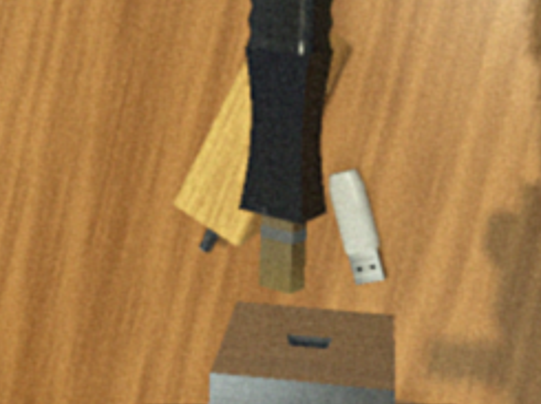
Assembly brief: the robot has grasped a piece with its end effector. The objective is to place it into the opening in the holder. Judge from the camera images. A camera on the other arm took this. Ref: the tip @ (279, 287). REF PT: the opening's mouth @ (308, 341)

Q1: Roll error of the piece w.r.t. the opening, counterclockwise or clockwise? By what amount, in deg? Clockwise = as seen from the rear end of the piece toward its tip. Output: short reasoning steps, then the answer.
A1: Across its tip, its midline runs from (261, 281) to (298, 292)
Matched to the opening, that would run from (257, 285) to (301, 288)
So it's rolled about 26° clockwise
Answer: clockwise, 26°
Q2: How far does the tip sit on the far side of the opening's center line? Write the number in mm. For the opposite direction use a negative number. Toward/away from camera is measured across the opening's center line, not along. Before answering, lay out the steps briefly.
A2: Tip at (279, 287), opening at (308, 341)
Gap along the axis ≈ 6.5 mm
Pushed straight in, it lands at (277, 354)
Its miss has a component of 14.1 px closer to the camera
Scale that way ≈ 5.44 px/mm
Offset = 14.1 / 5.44 = 2.6 mm
Answer: -2.6
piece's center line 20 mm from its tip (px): (288, 71)
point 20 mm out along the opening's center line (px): (316, 137)
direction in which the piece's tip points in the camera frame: [-0.04, 1.00, 0.04]
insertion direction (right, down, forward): [-0.03, 1.00, 0.09]
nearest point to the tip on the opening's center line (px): (311, 276)
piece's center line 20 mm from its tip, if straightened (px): (287, 73)
